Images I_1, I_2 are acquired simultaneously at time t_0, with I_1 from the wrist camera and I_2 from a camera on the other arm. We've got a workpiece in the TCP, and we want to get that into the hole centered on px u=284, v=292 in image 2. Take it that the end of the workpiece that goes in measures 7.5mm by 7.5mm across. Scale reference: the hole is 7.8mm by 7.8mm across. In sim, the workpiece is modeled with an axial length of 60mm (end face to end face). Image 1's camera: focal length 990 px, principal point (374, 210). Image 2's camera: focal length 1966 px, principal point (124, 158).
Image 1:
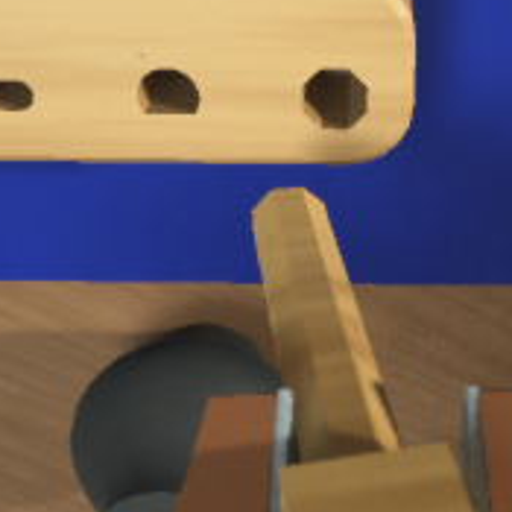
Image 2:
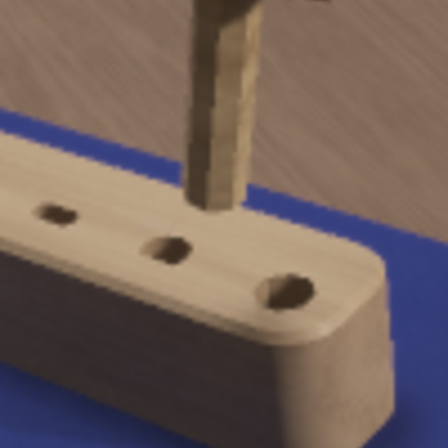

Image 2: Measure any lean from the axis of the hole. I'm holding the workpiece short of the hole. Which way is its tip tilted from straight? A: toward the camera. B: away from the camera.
B

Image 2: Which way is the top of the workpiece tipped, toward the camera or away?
toward

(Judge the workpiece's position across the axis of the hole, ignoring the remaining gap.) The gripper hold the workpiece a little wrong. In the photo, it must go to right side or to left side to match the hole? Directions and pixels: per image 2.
Right side

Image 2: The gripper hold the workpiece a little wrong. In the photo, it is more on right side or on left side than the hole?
Left side

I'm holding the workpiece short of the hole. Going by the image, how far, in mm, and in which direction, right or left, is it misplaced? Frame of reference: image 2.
7.4 mm, left

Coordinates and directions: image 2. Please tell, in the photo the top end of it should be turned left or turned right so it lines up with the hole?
left

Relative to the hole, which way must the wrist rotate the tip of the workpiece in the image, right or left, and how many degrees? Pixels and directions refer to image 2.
Right, 9 degrees

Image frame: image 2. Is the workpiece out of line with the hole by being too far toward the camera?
Yes
